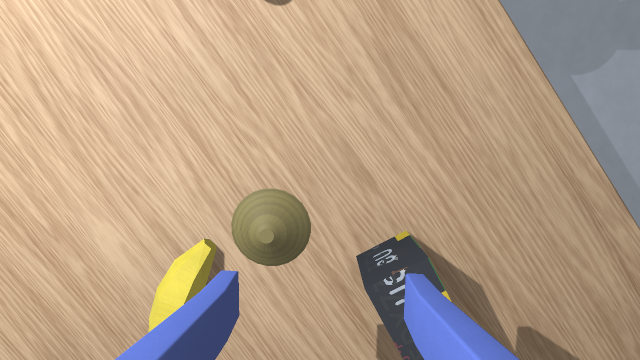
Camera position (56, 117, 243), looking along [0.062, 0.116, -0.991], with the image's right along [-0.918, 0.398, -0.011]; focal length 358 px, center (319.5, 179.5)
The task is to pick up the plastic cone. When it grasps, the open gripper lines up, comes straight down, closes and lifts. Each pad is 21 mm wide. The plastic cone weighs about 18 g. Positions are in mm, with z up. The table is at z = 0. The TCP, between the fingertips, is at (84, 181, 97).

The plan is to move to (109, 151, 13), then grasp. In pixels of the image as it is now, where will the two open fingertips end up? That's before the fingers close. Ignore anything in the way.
(214, 211) and (323, 213)

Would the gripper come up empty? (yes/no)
yes
